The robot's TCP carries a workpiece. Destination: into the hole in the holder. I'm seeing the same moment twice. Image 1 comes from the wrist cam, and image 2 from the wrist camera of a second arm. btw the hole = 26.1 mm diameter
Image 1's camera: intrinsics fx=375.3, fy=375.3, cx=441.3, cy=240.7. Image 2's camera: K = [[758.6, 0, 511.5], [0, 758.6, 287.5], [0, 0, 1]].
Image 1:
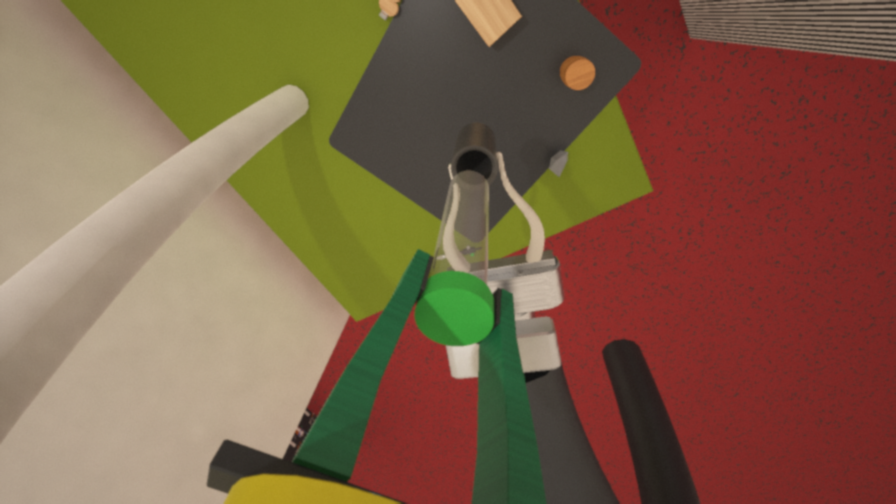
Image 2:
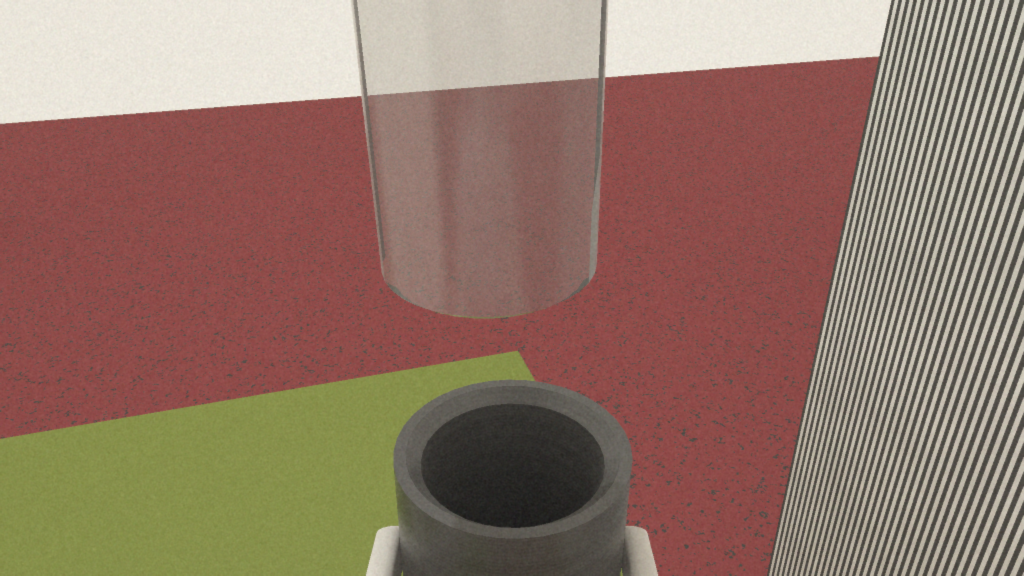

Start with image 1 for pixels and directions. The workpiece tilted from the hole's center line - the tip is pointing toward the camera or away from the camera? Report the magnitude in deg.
2° toward

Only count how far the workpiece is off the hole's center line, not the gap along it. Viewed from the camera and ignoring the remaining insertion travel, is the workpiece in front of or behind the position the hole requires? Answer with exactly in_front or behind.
behind
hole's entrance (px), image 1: (474, 168)
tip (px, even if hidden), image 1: (469, 188)
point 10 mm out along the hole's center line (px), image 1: (473, 173)
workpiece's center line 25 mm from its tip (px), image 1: (467, 206)
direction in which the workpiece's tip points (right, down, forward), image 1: [0.11, -0.54, 0.83]
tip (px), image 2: (489, 267)
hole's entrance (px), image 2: (512, 448)
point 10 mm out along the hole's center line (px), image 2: (513, 390)
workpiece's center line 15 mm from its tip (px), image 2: (485, 148)
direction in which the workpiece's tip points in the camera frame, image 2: [0.02, 0.87, 0.50]
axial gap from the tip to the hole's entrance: 30 mm
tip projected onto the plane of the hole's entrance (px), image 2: (491, 457)
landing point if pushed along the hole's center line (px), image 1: (470, 172)

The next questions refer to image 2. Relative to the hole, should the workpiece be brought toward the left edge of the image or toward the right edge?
It should be brought toward the right edge.
